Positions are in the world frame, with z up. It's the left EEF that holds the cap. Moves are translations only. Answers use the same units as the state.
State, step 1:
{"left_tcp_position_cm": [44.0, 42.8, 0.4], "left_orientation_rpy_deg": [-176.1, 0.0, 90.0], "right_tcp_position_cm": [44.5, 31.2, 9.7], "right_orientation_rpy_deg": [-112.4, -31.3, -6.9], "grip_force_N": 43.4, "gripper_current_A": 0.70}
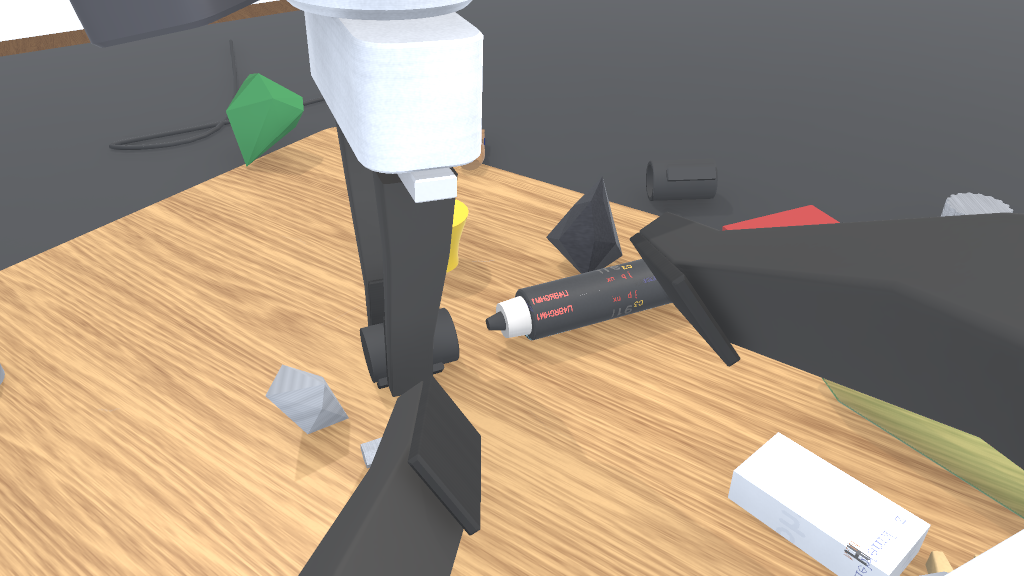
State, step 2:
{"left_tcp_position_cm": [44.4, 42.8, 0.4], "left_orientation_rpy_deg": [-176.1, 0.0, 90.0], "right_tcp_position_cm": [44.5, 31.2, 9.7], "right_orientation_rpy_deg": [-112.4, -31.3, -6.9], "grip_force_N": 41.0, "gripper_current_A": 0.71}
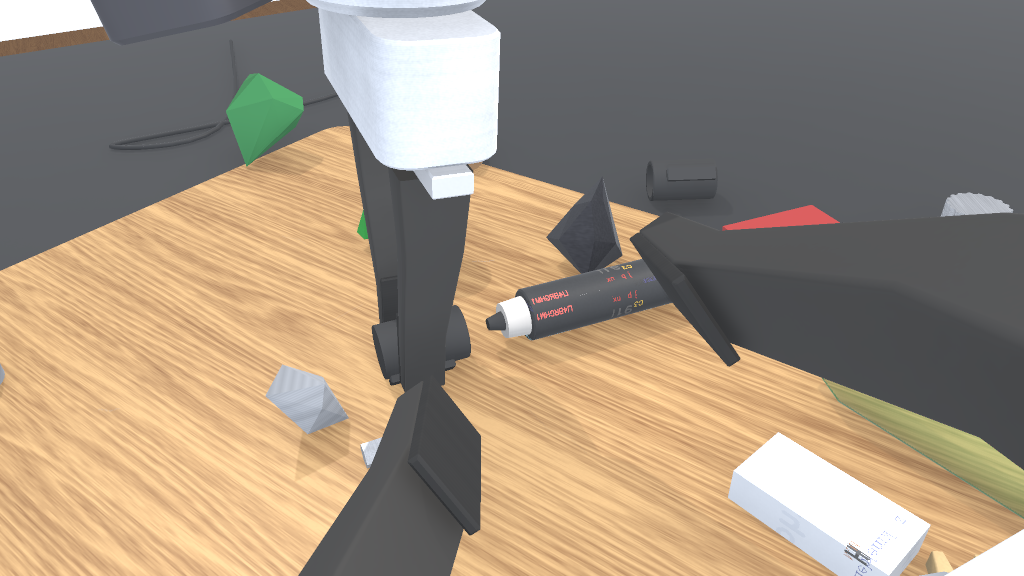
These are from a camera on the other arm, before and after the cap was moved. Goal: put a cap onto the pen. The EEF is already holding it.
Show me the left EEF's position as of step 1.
[44.0, 42.8, 0.4]

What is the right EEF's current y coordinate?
31.2

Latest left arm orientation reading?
[-176.1, 0.0, 90.0]

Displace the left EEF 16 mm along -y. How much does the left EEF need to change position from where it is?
[0.0, -1.6, 0.0]
